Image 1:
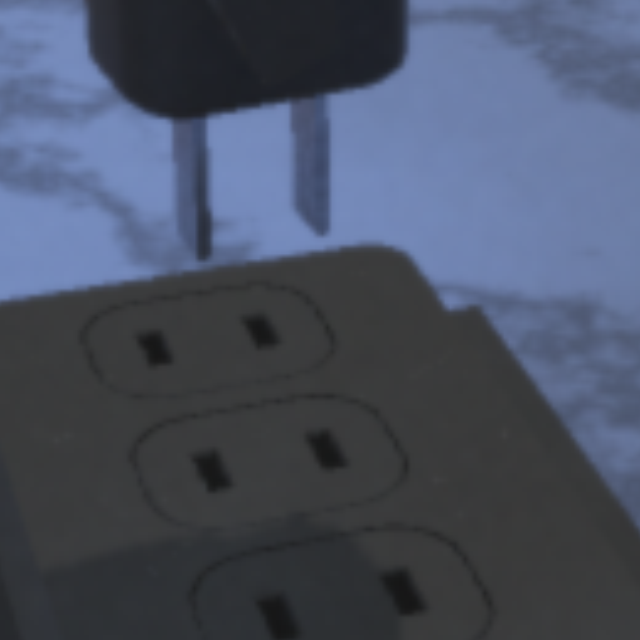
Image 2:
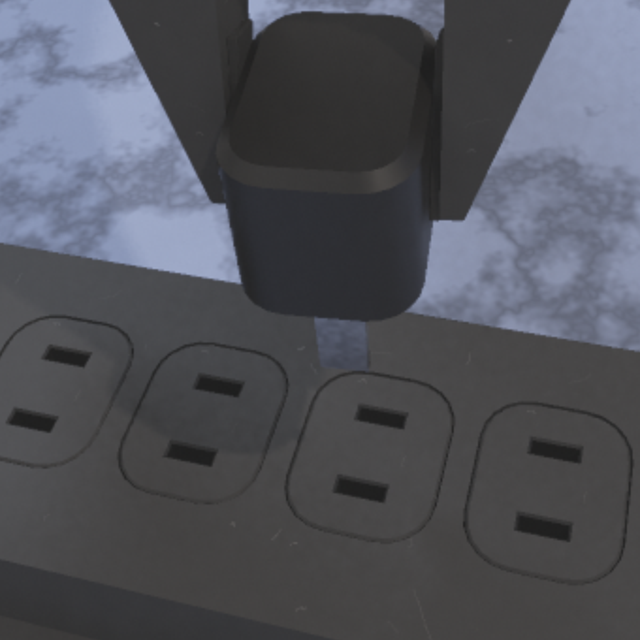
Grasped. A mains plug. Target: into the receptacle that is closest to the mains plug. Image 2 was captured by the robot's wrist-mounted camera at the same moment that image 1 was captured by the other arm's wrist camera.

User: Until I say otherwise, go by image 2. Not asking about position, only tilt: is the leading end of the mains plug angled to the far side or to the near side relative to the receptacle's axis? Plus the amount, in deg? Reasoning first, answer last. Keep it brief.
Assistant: If it were straight, the mains plug would be seen about 38° from end-on
It's seen about 38° from end-on
Its rear end leans 38 - 38 = 0°
Final answer: 0 degrees

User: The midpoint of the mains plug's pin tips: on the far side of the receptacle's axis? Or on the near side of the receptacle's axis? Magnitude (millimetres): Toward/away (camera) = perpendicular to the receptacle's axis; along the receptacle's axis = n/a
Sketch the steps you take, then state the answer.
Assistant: Image 2: leading end at [353, 327], receptacle at [371, 451]
Image 1: leading end at [253, 235], receptacle at [269, 459]
Let g be the gap along the axis, d the offset away from image 2's camera, and s the offset to the right in image 2
s ≈ -1.0 mm
In image 2 it looks 16.3 mm out along the axis: 0.52 g + 0.85 d = 16.3
In image 1 it looks 22.6 mm out along the axis: 0.84 g - 0.3 d + 0.46 s = 22.6
Solving: g = 28.2 mm, d = 2.0 mm
Final answer: 2.0 mm to the far side

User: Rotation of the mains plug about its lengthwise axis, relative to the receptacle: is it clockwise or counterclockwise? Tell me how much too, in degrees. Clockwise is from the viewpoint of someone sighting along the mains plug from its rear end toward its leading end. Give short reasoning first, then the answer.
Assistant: Across its leading end, its midline runs from [329, 325] to [376, 329]
Matched to the receptacle, that would run from [330, 323] to [375, 331]
So it's rolled about 6° counterclockwise
Final answer: 6 degrees counterclockwise
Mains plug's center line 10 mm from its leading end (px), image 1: [251, 147]
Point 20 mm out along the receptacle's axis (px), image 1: [264, 297]
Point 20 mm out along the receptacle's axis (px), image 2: [364, 373]
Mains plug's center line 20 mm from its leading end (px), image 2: [343, 225]
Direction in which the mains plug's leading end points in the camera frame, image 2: [0.06, 0.70, 0.71]
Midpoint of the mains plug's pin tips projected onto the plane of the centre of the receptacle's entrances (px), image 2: [363, 442]
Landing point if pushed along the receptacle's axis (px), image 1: [261, 469]
